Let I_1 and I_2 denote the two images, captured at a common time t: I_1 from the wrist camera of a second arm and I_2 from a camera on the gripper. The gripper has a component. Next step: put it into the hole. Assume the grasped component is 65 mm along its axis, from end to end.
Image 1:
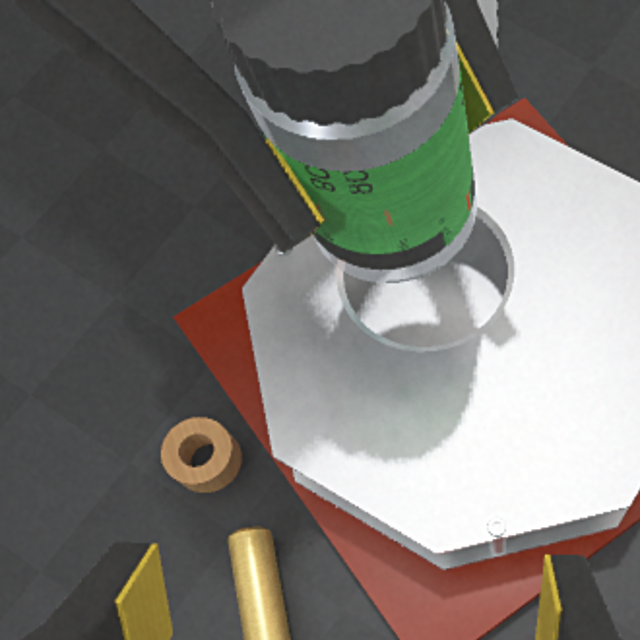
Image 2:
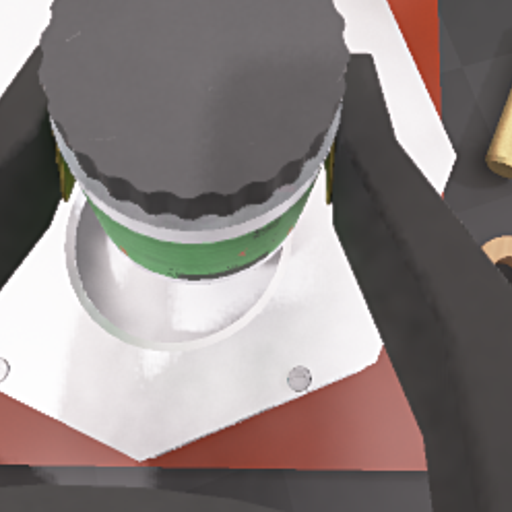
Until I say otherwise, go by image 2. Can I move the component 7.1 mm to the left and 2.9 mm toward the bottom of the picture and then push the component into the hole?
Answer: Not yet. Swing the component's tail end 2.7° to the left, pivoting on its lower end. Then make that move, and slide it straight in.
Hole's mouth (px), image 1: (425, 269)
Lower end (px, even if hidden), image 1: (394, 212)
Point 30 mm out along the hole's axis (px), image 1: (413, 204)
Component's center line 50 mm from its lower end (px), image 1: (344, 47)
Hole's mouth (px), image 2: (180, 231)
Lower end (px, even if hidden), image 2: (203, 178)
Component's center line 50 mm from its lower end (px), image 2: (200, 88)
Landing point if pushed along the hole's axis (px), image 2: (212, 220)
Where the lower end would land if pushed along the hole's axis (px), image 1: (411, 289)
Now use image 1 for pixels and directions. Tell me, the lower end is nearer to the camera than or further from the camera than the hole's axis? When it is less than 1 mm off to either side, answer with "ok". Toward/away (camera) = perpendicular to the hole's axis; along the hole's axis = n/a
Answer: Nearer
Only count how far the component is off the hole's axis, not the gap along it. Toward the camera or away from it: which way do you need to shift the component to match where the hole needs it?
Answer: Away
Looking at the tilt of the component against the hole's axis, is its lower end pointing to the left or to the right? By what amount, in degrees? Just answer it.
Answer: Right, 2.8°
